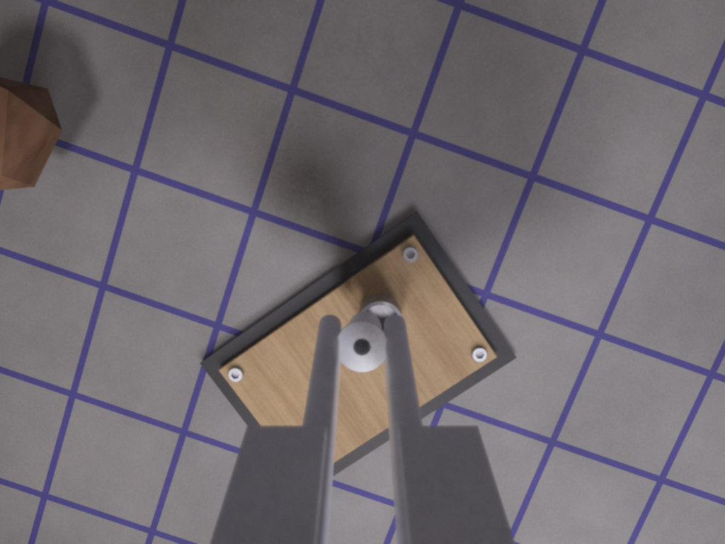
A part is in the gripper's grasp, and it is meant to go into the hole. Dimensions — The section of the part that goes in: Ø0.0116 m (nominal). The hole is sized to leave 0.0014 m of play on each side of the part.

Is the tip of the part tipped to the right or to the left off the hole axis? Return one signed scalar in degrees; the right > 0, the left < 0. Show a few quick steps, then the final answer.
Tip at (364, 327)
20 mm back along its center line: (362, 344)
If it were straight, that would be at (363, 344)
The difference has a component of 1.6 px to the left
At about 3.26 px/mm, that's 1.6 / 3.26 = 0.5 mm
Its back end leans asin(0.5 / 20) = 1° that way, so its tip points to the right
=> +1
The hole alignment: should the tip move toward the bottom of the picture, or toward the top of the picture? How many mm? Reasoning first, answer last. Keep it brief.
Tip at (364, 327), hole at (380, 324)
Gap along the axis ≈ 9.2 mm
Pushed straight in, it lands at (365, 321)
Its miss has a component of 2.6 px toward the top of the picture
Scale that way ≈ 2.65 px/mm
Offset = 2.6 / 2.65 = 1.0 mm
=> 1.0 mm down
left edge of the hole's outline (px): (361, 324)
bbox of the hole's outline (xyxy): [361, 305, 399, 343]
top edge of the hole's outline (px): (380, 305)
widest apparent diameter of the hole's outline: 39 px
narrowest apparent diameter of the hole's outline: 38 px
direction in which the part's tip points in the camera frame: [0.05, -0.14, 0.99]
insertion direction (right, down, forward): [0.02, -0.13, 0.99]
